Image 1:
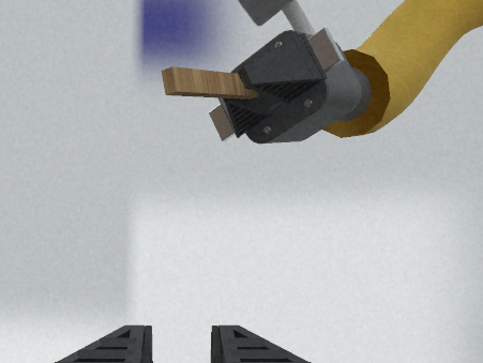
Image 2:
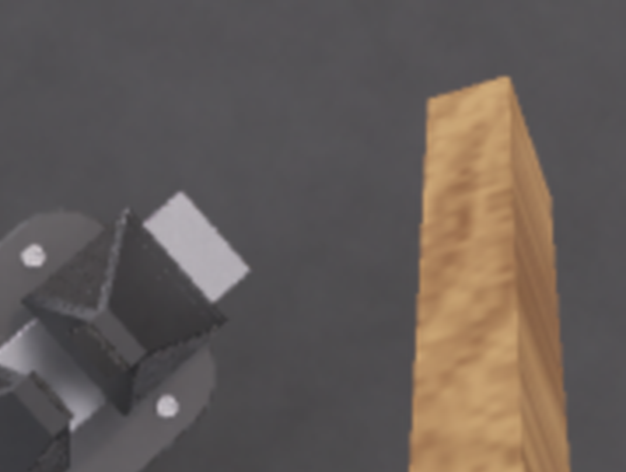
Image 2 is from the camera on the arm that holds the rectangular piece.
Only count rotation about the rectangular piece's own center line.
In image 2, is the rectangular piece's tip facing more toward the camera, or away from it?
Away

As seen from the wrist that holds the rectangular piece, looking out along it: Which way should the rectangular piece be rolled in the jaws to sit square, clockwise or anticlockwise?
Clockwise
